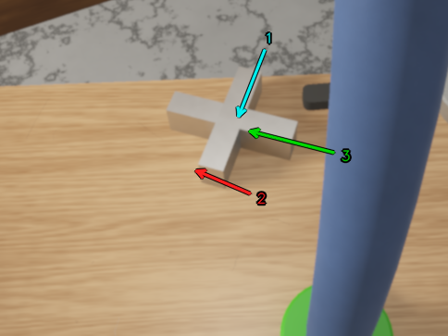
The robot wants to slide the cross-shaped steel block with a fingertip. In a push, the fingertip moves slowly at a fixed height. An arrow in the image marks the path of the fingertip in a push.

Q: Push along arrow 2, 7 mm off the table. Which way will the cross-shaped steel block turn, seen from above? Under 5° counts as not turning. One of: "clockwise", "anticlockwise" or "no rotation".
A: clockwise

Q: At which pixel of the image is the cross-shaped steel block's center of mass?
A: [232, 125]

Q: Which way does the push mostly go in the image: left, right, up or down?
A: left

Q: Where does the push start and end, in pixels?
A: From [249, 193] to [196, 170]
